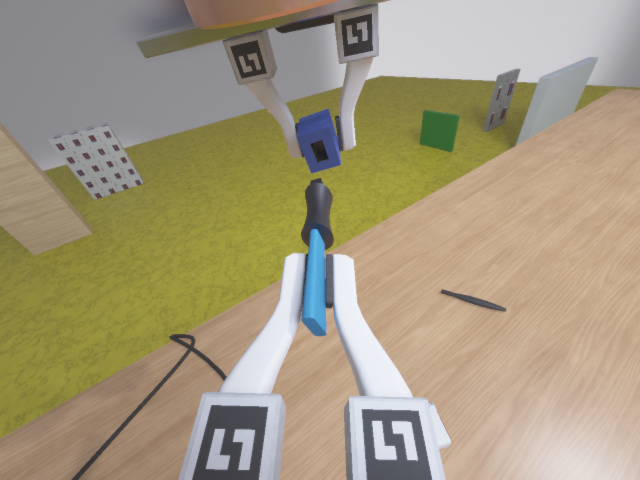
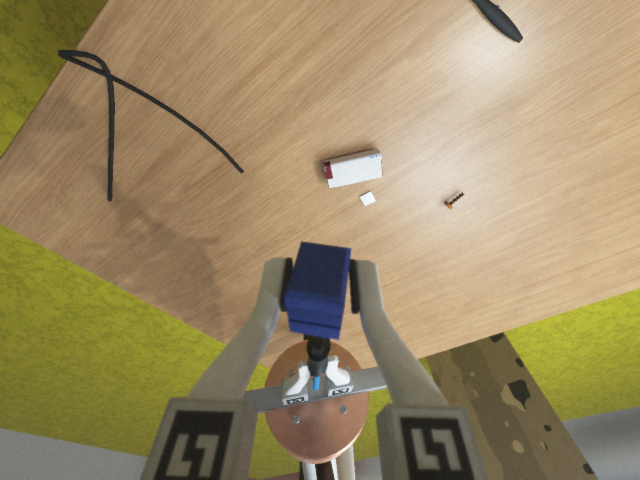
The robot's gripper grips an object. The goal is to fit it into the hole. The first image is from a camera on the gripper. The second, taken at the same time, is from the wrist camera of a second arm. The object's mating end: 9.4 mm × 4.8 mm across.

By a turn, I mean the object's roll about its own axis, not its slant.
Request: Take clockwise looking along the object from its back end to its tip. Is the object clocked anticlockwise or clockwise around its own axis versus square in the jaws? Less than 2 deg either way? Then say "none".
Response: Anticlockwise
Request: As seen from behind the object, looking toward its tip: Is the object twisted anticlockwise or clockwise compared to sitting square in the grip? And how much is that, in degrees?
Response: Anticlockwise, 19.8 deg
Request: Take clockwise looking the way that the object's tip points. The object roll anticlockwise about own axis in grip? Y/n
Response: Yes
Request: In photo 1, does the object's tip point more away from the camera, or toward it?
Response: Away
